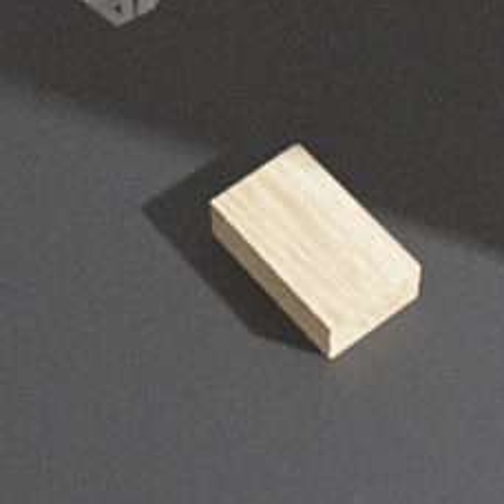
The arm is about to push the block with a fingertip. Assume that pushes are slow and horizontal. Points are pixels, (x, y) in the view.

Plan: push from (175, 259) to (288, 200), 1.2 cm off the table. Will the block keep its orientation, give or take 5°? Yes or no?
No

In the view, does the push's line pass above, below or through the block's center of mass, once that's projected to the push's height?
Above it

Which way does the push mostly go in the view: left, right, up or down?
right
